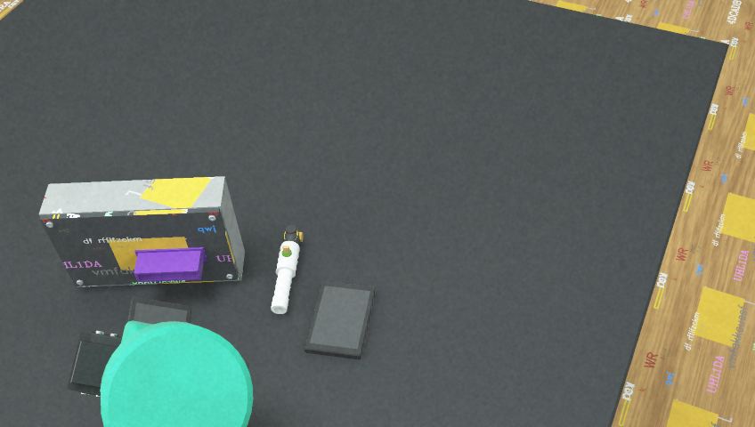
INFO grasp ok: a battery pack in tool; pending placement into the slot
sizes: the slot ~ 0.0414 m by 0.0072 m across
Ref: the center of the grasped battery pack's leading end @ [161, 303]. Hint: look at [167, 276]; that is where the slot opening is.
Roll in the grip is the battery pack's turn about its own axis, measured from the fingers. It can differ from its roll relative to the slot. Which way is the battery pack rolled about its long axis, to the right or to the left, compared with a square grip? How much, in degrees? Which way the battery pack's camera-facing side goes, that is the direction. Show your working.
Across its leading end, its midline runs from [132, 298] to [190, 307]
Square in the fingers, that would run from [132, 298] to [190, 307]
So it's rolled about 0°
=> 0 degrees

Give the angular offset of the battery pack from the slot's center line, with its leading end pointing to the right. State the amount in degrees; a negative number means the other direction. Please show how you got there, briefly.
Leading end at [161, 303]
10 mm back along its center line: [160, 315]
If it were straight, that would be at [159, 315]
The difference has a component of 0.7 px to the right
At about 1.52 px/mm, that's 0.7 / 1.52 = 0.5 mm
Its back end leans asin(0.5 / 10) = 3° that way, so its leading end points to the left
=> -3

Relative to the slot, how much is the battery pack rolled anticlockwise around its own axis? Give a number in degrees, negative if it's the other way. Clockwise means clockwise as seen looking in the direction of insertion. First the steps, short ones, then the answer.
Across its leading end, its midline runs from [132, 298] to [190, 307]
Matched to the slot, that would run from [133, 305] to [190, 301]
So it's rolled about 24° clockwise
=> -24

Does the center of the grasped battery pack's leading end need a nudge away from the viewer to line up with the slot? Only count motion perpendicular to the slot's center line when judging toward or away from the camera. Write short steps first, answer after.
Leading end at [161, 303], slot at [167, 276]
Gap along the axis ≈ 24.6 mm
Pushed straight in, it lands at [167, 274]
Its miss has a component of 2.0 px toward the viewer
Scale that way ≈ 0.84 px/mm
Offset = 2.0 / 0.84 = 2.4 mm
=> yes

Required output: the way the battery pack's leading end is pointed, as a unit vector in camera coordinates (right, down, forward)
[-0.06, -0.75, 0.65]

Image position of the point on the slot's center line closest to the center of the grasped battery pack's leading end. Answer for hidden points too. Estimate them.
[162, 305]
